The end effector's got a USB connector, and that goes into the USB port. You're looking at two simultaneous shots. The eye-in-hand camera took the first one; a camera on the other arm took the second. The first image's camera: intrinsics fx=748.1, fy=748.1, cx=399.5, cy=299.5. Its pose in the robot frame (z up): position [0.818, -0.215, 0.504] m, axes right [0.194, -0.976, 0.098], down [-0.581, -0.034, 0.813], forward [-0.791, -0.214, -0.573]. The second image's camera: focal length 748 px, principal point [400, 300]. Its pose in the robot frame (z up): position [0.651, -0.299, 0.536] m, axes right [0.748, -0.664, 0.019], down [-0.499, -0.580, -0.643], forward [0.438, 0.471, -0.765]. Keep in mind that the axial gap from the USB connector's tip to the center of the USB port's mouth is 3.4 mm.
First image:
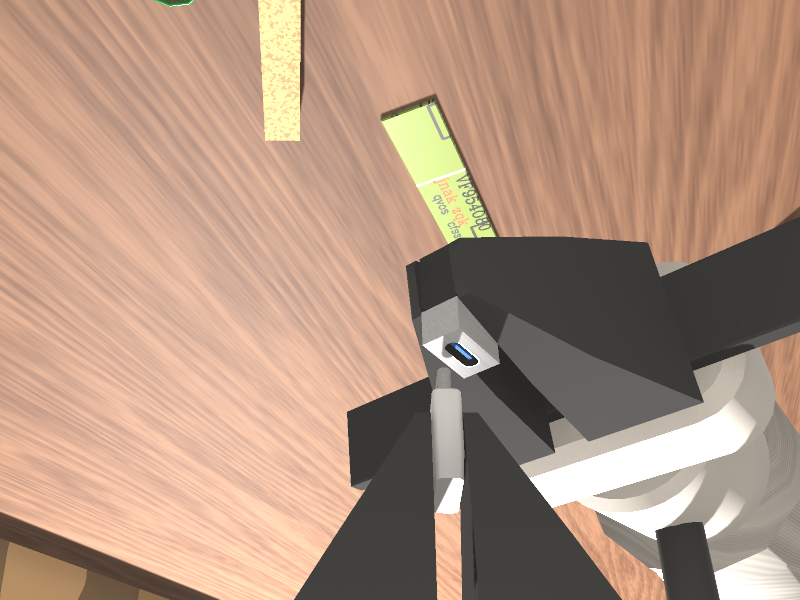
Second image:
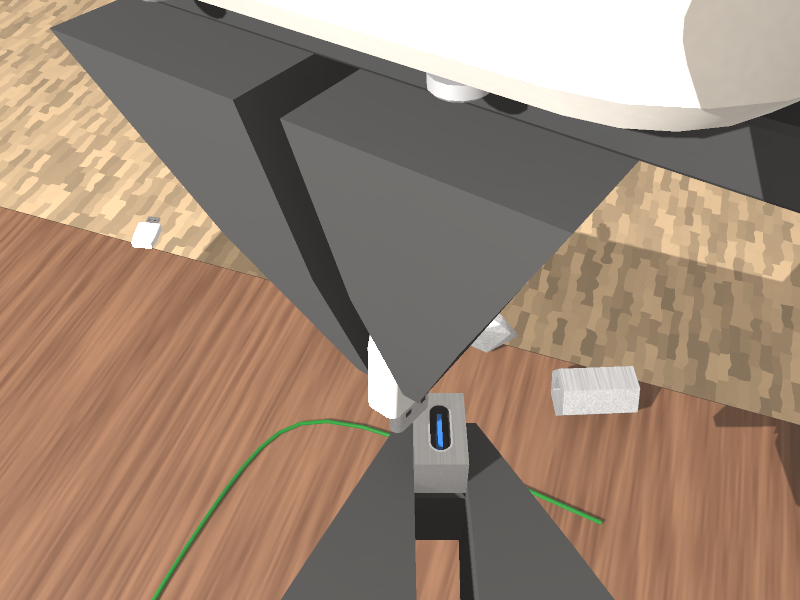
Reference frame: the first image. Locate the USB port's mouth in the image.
[461, 354]
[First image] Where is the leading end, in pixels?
[442, 379]
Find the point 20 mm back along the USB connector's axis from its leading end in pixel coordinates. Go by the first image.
[446, 470]
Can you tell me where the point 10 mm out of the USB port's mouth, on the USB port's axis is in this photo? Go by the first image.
[465, 398]
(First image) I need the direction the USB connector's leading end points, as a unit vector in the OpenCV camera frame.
[0.00, -0.74, 0.67]
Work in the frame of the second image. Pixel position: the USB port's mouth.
[440, 427]
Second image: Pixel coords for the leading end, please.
[408, 416]
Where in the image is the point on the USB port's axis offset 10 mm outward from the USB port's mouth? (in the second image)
[442, 386]
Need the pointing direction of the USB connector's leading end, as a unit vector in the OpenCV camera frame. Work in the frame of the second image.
[-0.01, 0.76, 0.65]
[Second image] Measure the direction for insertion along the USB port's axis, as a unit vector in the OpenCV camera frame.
[0.00, 0.73, 0.68]
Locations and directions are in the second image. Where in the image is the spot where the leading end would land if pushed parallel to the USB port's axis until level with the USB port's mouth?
[408, 429]
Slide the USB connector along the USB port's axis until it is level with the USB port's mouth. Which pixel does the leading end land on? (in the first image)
[441, 365]
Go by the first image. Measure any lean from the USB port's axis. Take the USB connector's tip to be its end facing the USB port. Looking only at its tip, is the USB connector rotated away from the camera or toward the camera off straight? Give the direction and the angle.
Away from the camera, 2.1°
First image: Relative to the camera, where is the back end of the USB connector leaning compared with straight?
Toward the camera
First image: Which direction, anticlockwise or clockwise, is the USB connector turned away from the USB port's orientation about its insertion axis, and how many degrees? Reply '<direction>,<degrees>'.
clockwise,38.7
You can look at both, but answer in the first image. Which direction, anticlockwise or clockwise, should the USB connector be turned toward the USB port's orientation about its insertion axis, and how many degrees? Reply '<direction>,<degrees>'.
anticlockwise,38.7
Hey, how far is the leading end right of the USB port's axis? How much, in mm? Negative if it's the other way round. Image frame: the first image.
-4.0
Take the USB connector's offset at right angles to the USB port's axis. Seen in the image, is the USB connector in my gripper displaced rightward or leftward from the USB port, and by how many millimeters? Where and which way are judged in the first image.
Leftward, 4.0 mm
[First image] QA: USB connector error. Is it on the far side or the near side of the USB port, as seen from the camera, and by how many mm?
Far side, 3.1 mm
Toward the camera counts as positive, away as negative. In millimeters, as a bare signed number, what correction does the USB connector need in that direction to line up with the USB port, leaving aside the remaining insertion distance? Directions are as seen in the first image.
3.1
